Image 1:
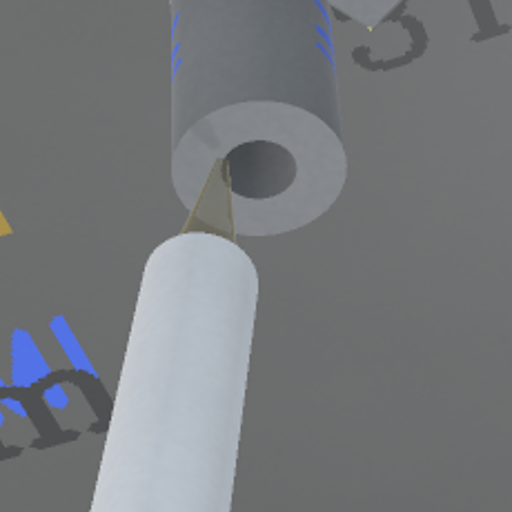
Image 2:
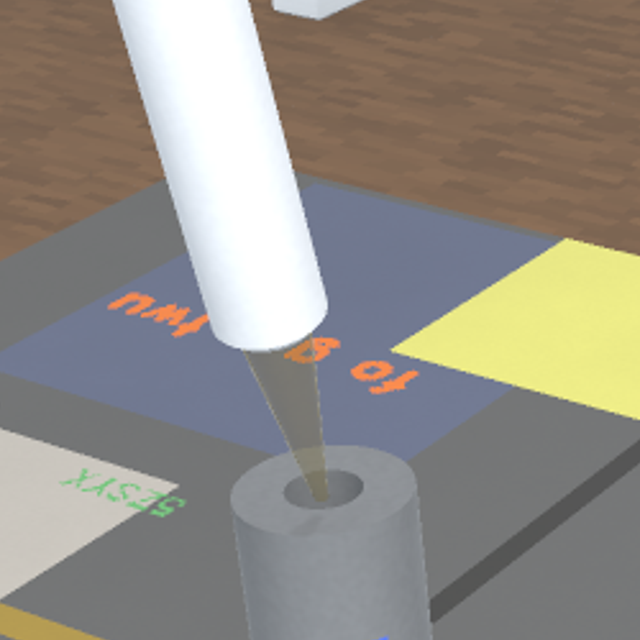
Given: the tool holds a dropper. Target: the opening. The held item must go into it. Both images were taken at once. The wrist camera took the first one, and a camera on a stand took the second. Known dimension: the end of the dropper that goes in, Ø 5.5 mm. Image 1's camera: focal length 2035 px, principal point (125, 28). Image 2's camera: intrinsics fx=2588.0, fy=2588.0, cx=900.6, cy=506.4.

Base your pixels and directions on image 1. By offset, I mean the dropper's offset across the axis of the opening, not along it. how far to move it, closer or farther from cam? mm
farther, 1.9 mm

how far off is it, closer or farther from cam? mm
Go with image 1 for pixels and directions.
closer, 1.9 mm

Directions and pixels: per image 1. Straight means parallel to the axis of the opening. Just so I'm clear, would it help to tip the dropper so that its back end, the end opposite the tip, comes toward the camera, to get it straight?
No

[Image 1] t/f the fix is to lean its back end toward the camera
false

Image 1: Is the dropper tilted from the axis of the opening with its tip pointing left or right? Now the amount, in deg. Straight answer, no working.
6° right

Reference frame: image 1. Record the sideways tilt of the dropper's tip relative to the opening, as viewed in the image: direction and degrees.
Right, 6°
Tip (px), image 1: (221, 163)
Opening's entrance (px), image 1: (258, 170)
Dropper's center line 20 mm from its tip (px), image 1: (197, 300)
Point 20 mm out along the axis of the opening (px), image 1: (268, 346)
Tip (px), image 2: (321, 497)
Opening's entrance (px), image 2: (323, 489)
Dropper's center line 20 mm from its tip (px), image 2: (261, 286)
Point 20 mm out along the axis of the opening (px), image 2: (294, 253)
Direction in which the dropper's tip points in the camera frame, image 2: [0.06, 0.74, 0.67]
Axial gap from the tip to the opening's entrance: 1.3 mm
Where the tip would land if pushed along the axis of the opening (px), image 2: (323, 511)
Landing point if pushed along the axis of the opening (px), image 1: (221, 153)

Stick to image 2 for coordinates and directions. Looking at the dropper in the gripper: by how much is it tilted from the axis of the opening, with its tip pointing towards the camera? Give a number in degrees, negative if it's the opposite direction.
-10

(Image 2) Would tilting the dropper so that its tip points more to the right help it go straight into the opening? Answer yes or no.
no

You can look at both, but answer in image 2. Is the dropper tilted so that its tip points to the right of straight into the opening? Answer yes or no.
yes
